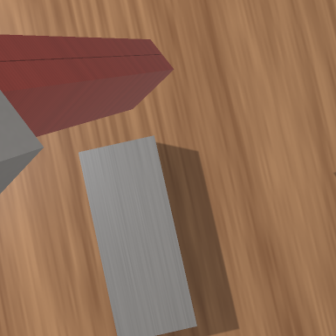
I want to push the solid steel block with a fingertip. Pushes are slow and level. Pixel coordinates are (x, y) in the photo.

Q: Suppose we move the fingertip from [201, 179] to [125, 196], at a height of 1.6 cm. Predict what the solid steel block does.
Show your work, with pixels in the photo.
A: In the photo, it goes mostly left.
The center of mass is at [138, 235].
The push's line passes above the center of mass.
Pushing left, above the center of mass, turns it counterclockwise.
Answer: It slides, and turns counterclockwise by about 35° (seen from above).
